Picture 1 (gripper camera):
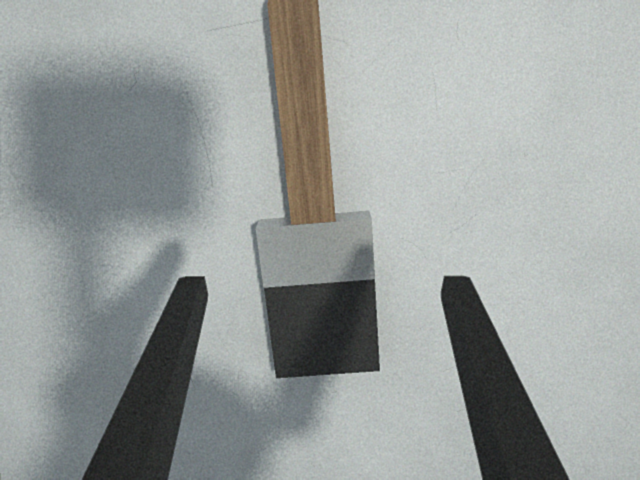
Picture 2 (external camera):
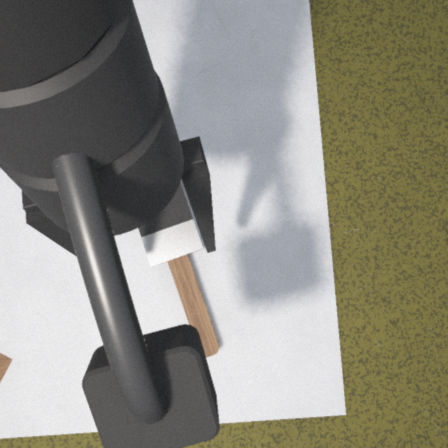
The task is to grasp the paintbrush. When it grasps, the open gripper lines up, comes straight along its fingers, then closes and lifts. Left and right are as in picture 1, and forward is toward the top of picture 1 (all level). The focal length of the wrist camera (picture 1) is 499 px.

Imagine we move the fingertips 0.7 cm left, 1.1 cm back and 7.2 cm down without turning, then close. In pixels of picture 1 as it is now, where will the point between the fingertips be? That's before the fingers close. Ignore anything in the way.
[307, 239]

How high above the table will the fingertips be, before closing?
0.9 cm

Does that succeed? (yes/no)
yes

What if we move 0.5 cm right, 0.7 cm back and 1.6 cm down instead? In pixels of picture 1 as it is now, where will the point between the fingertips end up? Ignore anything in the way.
[340, 284]

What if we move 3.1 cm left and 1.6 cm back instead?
[212, 338]

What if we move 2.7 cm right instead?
[425, 285]

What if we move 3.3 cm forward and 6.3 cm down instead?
[324, 133]

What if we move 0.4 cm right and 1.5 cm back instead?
[339, 333]

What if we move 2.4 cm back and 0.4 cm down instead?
[323, 355]

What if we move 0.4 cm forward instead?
[324, 270]

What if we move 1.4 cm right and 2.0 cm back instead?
[373, 349]
